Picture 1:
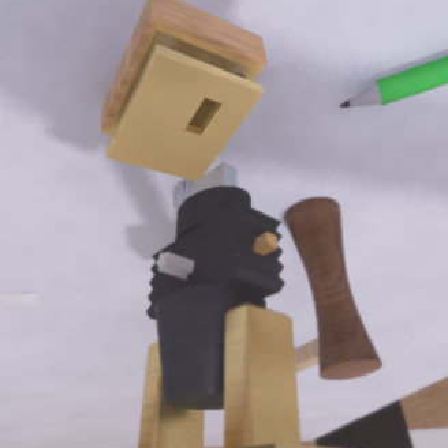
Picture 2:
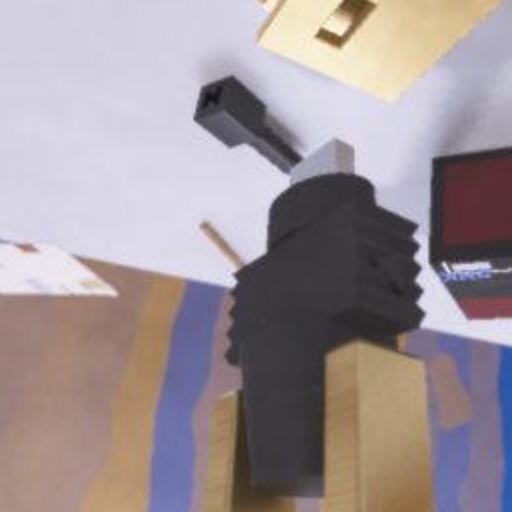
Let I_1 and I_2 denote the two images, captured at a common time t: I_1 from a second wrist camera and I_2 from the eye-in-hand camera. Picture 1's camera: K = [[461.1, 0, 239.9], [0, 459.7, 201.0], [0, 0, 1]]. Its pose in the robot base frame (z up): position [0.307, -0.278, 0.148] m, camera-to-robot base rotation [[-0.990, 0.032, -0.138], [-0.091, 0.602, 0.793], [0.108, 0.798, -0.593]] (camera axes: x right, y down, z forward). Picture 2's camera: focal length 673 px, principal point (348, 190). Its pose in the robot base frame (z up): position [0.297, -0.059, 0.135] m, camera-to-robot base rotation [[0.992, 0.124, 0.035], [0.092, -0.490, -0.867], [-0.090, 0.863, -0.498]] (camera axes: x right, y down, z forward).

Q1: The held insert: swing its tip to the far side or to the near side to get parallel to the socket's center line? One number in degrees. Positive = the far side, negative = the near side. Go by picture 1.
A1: 3
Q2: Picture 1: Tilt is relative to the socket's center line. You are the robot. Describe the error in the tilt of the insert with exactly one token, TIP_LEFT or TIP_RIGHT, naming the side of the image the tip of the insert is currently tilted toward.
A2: TIP_RIGHT
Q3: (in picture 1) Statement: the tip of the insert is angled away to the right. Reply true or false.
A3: true
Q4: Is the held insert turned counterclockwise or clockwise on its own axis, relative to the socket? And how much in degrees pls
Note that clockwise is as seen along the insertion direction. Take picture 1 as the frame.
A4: clockwise, 11 degrees
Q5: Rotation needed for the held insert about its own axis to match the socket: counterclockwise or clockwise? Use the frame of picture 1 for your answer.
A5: counterclockwise
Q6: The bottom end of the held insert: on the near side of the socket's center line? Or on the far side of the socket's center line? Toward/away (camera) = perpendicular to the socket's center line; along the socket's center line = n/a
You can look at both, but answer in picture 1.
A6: near side
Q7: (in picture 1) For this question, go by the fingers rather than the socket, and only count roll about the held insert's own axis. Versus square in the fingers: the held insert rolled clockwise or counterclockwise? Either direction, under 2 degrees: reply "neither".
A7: neither
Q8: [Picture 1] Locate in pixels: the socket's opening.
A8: (203, 118)
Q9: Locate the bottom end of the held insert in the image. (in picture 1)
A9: (214, 175)
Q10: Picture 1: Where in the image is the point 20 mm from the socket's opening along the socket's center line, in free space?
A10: (206, 161)
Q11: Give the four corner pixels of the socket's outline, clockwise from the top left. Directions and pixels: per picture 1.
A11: (205, 98), (222, 104), (201, 136), (184, 131)
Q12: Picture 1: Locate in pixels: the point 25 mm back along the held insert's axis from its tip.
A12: (212, 252)
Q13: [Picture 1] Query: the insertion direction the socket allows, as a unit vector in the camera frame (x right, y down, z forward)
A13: [-0.11, -0.80, 0.59]
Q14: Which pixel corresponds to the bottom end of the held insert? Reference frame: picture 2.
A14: (321, 157)
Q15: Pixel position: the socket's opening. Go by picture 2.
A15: (344, 22)
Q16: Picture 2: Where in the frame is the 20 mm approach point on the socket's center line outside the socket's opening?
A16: (335, 95)
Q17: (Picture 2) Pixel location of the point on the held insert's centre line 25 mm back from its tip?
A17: (319, 268)
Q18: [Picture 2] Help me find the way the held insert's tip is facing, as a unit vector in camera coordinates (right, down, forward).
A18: [-0.01, -0.84, 0.55]
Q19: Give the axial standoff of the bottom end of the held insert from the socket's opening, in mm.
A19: 31 mm
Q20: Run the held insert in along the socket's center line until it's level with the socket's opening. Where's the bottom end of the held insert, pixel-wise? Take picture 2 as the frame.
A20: (336, 41)
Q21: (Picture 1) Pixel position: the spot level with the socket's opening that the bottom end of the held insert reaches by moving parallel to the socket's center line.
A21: (207, 104)
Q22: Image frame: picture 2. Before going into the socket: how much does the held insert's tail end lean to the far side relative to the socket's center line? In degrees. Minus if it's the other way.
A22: -4
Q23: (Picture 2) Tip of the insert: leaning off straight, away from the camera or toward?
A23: Away
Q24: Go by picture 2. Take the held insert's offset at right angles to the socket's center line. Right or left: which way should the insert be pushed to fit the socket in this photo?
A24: It should be pushed to the right.
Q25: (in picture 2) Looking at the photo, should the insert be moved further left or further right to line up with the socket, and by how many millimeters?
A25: Further right, 1 mm
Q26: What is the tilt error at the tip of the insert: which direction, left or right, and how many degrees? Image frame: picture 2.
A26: Left, 5°
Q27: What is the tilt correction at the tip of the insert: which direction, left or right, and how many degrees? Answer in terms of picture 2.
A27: Right, 5°
